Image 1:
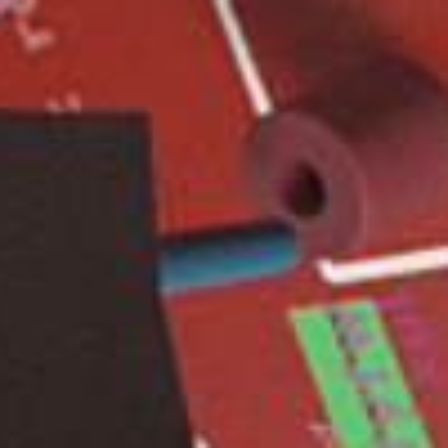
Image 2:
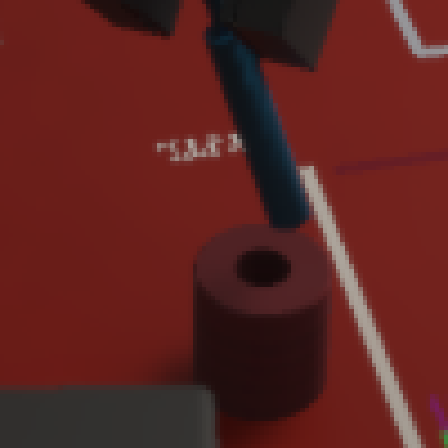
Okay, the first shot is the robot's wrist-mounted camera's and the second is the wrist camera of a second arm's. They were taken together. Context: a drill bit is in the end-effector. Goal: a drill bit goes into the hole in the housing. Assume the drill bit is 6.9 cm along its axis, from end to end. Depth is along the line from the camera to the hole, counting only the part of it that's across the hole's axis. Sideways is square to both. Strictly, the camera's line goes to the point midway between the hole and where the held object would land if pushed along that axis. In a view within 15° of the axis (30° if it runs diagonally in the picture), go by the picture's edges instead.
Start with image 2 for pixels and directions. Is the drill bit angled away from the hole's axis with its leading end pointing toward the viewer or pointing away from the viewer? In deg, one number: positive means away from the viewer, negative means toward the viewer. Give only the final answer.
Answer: -6
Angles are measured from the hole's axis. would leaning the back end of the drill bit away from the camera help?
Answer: no
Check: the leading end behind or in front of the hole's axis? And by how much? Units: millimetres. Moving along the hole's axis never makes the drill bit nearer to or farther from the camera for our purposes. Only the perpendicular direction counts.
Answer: 2 mm behind
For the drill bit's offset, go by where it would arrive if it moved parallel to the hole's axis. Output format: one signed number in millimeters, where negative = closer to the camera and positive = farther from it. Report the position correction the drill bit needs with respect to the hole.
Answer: -2
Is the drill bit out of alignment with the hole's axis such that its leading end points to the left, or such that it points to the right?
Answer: right
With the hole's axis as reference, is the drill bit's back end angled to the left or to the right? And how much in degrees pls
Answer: 18° left
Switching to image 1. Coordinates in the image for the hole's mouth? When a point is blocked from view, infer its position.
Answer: (299, 188)
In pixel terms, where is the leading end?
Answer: (280, 243)
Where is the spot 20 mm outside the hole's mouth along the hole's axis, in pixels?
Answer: (172, 259)
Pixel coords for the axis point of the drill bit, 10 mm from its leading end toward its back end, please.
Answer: (220, 253)
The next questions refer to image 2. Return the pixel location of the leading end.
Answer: (291, 220)
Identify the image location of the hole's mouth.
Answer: (262, 267)
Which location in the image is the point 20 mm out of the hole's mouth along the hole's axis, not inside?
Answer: (266, 151)
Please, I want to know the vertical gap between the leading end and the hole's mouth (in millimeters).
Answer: 7
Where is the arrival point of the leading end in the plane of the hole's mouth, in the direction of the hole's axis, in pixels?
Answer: (289, 257)
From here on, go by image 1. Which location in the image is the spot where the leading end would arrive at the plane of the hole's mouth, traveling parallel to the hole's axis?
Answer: (319, 219)
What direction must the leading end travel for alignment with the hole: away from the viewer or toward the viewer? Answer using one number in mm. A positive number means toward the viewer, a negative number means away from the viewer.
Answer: 0
